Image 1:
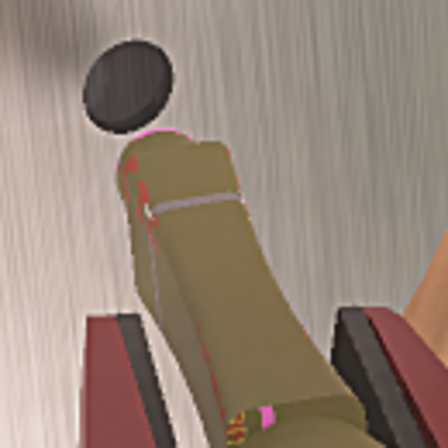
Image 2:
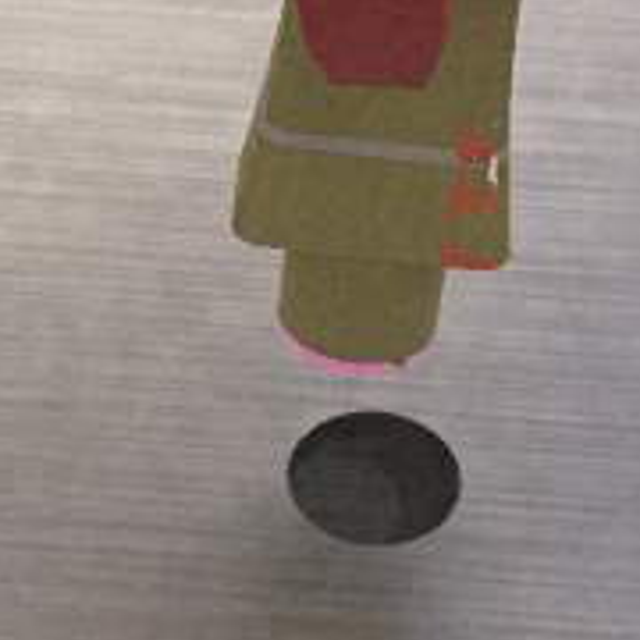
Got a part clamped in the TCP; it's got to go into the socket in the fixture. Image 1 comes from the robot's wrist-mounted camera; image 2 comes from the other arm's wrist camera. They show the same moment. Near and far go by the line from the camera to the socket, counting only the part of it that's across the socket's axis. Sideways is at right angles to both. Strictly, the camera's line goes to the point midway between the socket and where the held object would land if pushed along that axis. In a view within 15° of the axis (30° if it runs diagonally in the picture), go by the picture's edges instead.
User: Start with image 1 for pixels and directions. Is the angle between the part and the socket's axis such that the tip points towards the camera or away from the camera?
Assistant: Away
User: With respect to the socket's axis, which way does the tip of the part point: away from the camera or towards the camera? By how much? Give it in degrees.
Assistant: Away, 8.0°
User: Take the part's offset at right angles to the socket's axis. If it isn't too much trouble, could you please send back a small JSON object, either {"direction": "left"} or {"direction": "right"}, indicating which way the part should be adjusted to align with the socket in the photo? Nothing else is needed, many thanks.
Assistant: {"direction": "right"}
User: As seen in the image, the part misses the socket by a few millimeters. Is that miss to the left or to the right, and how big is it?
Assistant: To the left, 2 mm
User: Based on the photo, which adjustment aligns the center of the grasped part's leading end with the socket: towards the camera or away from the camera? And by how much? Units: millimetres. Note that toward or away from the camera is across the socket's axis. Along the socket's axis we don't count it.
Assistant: Towards, 1 mm
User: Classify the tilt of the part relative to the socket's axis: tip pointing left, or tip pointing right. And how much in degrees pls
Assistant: Right, 9.2°
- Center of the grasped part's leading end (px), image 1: (160, 170)
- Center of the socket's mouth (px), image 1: (128, 87)
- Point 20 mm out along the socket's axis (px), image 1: (242, 225)
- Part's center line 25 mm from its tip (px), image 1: (256, 391)
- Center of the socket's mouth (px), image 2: (374, 477)
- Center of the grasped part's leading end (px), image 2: (355, 326)
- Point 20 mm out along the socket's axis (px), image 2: (403, 203)
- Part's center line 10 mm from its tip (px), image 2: (380, 155)
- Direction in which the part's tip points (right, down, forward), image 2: [-0.08, 0.75, 0.66]
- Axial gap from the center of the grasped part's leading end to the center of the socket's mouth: 9 mm
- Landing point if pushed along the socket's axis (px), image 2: (344, 448)
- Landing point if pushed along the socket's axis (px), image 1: (112, 108)
